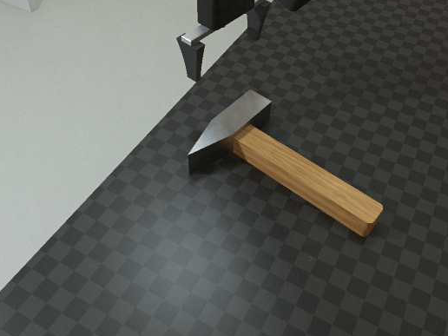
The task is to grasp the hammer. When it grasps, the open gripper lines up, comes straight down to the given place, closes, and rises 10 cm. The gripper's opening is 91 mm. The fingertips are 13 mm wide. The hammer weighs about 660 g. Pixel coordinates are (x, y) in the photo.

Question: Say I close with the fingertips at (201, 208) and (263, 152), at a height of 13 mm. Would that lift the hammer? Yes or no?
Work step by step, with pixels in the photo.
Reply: Way in: a finger hits the hammer at (269, 149).
Answer: No
